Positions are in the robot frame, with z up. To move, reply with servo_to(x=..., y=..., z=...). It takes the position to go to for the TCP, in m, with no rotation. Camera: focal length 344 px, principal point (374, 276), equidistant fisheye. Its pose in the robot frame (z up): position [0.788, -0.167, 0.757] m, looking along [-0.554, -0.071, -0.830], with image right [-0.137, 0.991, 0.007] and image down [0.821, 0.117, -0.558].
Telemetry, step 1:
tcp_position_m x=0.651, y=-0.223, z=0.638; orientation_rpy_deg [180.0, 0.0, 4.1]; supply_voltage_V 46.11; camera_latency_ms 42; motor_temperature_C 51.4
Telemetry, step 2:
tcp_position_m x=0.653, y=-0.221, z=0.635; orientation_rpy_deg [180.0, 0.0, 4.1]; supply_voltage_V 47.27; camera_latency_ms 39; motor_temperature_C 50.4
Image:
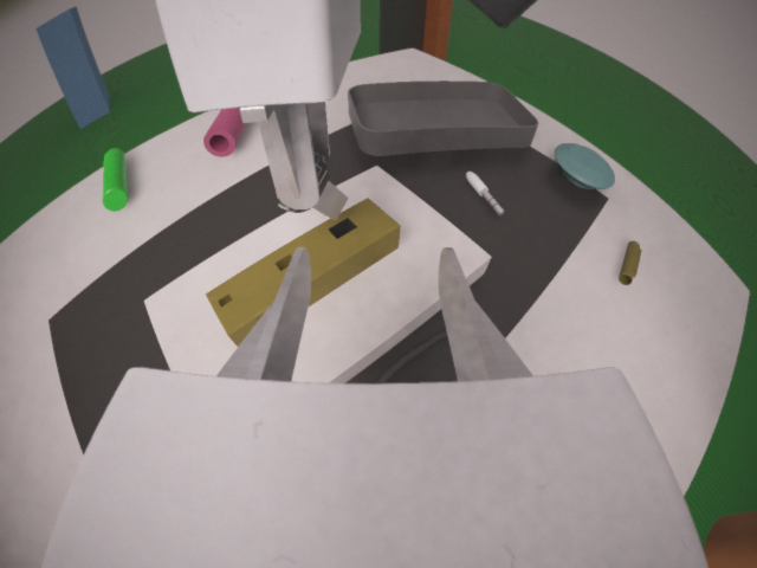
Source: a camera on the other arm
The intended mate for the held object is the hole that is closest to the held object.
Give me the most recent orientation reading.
[180.0, 0.0, 4.1]
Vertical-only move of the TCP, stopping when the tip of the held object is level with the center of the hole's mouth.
servo_to(x=0.653, y=-0.221, z=0.619)
